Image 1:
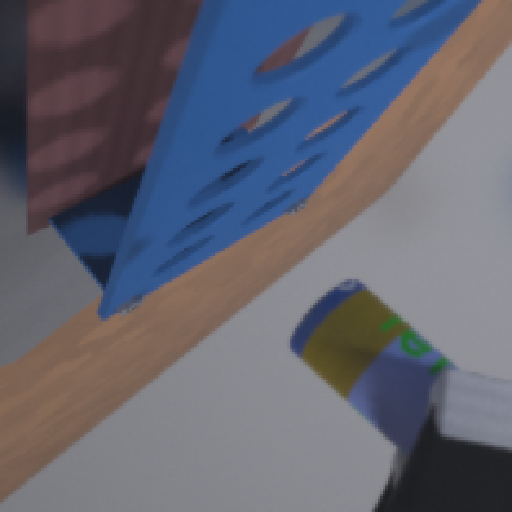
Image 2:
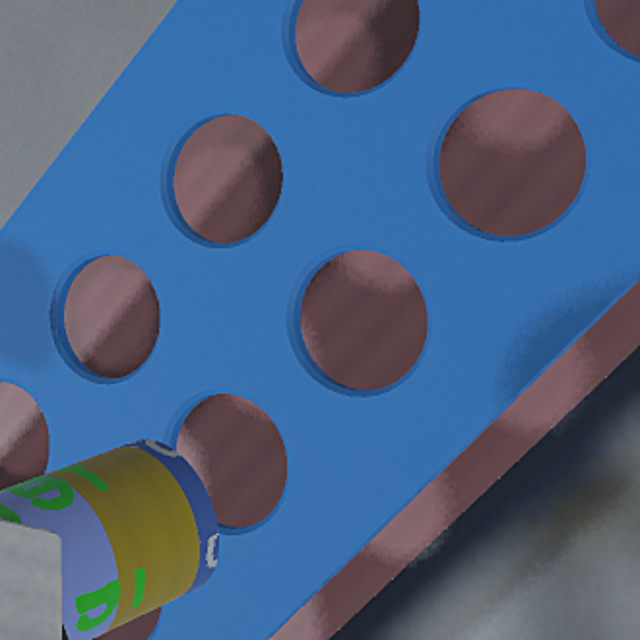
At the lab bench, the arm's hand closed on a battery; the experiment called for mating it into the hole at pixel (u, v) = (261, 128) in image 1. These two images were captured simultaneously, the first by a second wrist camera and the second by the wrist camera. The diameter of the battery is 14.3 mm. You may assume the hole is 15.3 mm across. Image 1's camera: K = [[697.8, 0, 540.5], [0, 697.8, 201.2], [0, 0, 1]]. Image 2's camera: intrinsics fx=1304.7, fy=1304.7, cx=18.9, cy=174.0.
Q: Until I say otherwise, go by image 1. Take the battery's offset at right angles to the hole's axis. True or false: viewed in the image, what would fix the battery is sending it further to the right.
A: True
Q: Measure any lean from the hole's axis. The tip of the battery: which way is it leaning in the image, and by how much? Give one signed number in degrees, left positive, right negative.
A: 11°
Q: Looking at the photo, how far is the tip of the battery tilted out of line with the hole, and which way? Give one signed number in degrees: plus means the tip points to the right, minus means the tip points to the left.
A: -11°
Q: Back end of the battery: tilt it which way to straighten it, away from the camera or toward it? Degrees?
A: Away from the camera, 17°
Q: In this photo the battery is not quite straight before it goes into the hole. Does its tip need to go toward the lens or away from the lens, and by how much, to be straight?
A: Toward the lens, 17°
